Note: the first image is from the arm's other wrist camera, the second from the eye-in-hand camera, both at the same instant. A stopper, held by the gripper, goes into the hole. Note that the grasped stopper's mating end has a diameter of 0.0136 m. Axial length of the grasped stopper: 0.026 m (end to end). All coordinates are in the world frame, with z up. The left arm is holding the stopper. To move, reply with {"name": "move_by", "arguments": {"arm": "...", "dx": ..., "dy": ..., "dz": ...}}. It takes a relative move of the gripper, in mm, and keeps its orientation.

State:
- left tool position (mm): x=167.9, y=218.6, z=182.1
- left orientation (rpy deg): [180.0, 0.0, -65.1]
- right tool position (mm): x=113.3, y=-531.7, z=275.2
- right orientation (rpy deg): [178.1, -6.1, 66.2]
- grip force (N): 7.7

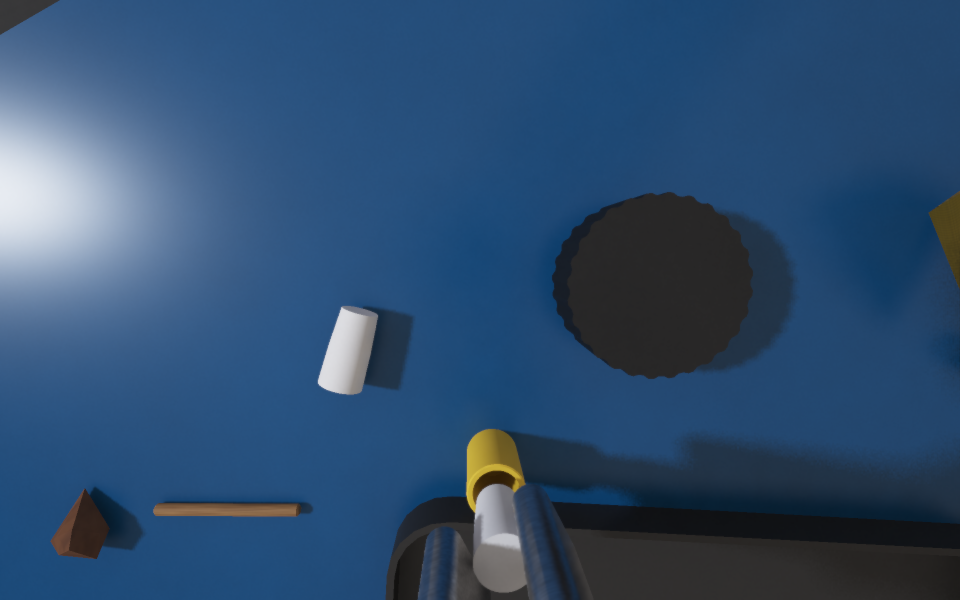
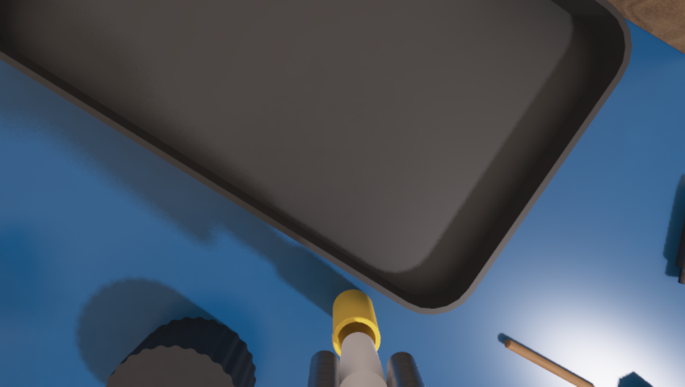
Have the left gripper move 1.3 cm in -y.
{"name": "move_by", "arguments": {"arm": "left", "dx": 0.0, "dy": -13.0, "dz": 0.0}}
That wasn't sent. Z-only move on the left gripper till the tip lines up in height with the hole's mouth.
{"name": "move_by", "arguments": {"arm": "left", "dx": 0.0, "dy": 0.0, "dz": -5.6}}
